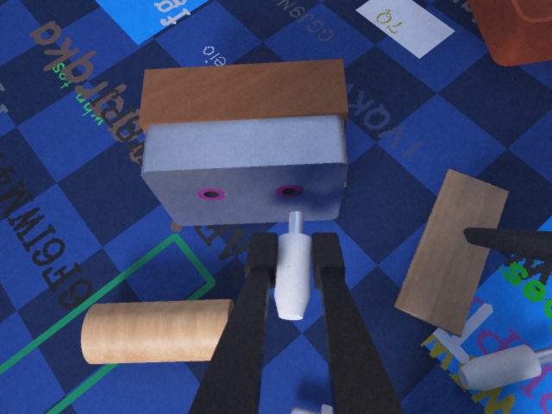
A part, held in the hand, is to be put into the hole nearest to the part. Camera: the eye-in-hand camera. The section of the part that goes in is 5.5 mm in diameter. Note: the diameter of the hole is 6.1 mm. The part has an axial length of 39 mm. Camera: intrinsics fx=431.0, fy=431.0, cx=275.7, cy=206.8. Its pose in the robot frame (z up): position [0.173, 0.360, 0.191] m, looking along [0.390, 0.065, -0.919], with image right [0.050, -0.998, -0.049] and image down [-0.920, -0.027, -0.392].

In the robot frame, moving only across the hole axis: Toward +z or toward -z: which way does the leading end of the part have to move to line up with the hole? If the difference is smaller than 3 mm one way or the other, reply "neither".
-z

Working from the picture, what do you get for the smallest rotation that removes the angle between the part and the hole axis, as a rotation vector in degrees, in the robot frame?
[0, -4, 5]

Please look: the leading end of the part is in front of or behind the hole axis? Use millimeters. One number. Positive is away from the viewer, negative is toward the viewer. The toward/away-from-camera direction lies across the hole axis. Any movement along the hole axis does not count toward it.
-6.8

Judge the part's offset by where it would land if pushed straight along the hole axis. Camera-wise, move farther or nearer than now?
Farther

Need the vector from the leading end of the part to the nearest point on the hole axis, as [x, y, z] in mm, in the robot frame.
[-0.2, 2.3, -6.8]

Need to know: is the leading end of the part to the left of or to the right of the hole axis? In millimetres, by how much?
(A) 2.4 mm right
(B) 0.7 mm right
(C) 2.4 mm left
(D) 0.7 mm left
A

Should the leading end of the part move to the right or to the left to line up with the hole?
left

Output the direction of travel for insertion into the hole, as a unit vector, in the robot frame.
[1.00, 0.08, 0.00]

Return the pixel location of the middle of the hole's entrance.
[289, 191]

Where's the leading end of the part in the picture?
[296, 212]

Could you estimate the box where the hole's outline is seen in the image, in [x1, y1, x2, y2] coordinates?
[282, 187, 297, 194]

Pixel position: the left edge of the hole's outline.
[282, 191]

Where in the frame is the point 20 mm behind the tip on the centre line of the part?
[293, 263]

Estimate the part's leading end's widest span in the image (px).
10

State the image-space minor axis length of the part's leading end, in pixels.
5

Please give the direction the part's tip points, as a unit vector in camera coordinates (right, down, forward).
[0.07, -0.89, 0.46]

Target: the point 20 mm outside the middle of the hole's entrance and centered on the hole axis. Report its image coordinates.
[291, 238]

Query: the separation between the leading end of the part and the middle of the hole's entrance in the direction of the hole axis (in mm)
12.2

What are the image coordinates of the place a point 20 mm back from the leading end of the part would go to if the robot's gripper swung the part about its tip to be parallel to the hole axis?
[299, 264]

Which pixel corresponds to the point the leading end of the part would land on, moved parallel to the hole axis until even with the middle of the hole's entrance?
[295, 183]

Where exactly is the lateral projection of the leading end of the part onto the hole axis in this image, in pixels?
[290, 219]
